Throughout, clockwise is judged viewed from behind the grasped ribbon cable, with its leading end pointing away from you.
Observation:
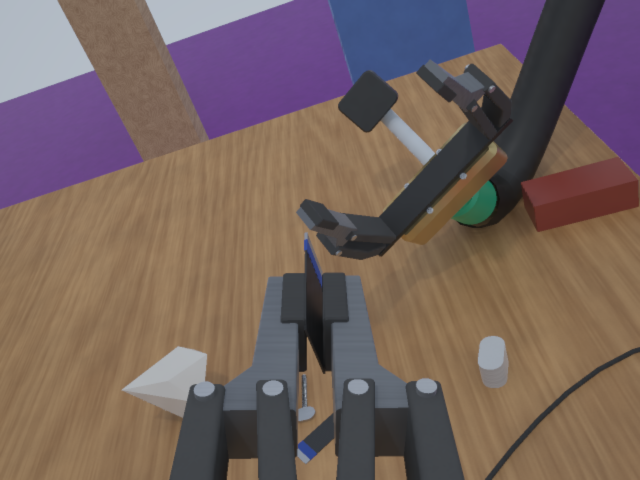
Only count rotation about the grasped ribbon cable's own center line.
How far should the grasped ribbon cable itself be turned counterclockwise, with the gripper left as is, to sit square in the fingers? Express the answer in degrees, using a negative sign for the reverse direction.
-17
